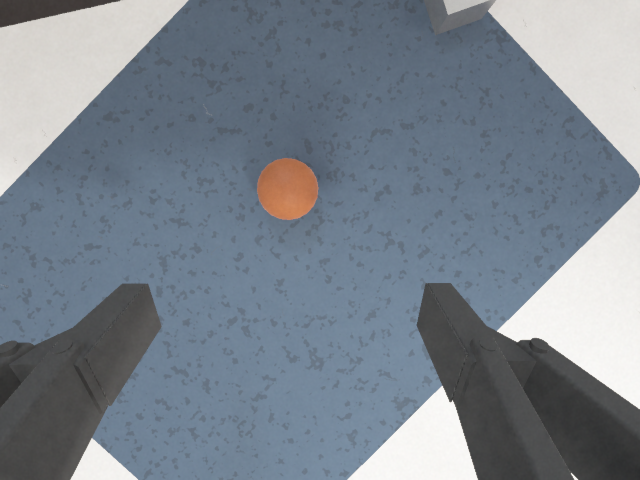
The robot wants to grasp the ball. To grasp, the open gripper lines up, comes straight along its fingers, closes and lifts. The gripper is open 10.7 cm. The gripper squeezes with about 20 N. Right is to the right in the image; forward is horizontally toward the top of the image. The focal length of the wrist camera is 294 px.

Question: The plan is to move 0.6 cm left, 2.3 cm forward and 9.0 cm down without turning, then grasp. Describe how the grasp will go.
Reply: The fingers miss it, and close on air.

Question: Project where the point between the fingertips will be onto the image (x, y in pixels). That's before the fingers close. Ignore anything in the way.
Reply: [290, 239]
